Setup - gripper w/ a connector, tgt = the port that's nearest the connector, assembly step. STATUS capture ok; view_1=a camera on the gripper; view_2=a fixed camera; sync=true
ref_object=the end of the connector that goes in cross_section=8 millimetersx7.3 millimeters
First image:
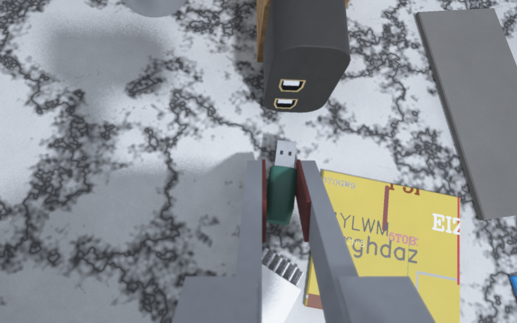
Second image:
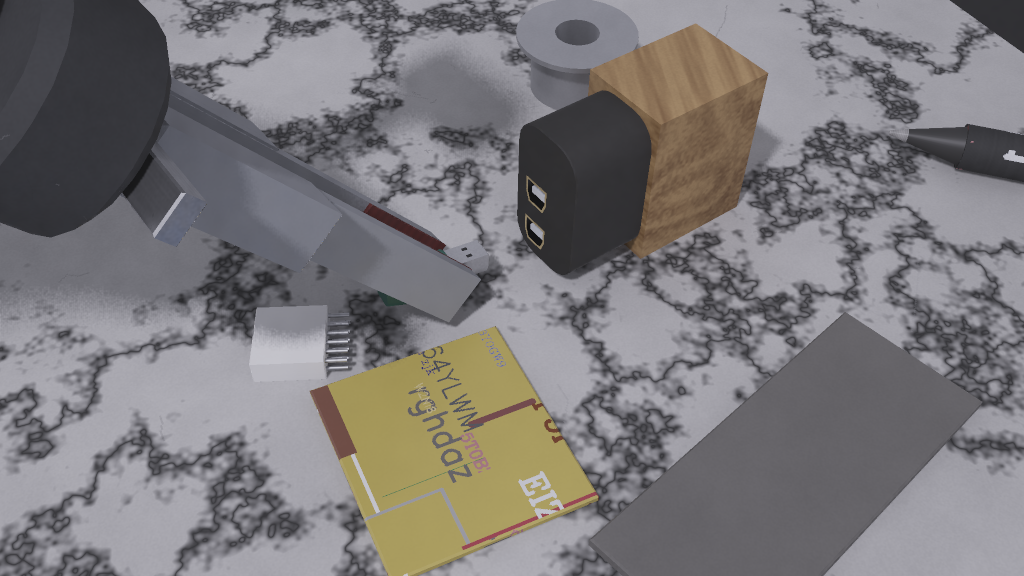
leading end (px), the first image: (286, 143)
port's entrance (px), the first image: (285, 103)
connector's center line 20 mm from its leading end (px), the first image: (281, 188)
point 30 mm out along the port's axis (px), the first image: (286, 167)
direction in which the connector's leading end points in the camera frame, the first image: [0.13, -0.94, 0.32]
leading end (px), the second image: (483, 255)
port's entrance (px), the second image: (534, 233)
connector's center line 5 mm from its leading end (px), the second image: (469, 260)
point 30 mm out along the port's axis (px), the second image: (456, 272)
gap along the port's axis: 19.8 mm
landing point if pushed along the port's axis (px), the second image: (534, 230)
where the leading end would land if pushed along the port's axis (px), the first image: (285, 102)

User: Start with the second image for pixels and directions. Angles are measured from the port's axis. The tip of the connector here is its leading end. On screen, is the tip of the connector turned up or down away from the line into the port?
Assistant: down

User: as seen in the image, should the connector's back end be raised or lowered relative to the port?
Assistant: it should be lowered.

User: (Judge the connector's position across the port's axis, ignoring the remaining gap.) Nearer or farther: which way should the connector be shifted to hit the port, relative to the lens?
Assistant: Farther

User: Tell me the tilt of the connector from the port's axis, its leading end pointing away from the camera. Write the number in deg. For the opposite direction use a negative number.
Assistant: -4

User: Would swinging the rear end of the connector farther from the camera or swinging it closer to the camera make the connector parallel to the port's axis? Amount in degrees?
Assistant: 4° closer

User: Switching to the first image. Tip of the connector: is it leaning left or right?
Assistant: Right.
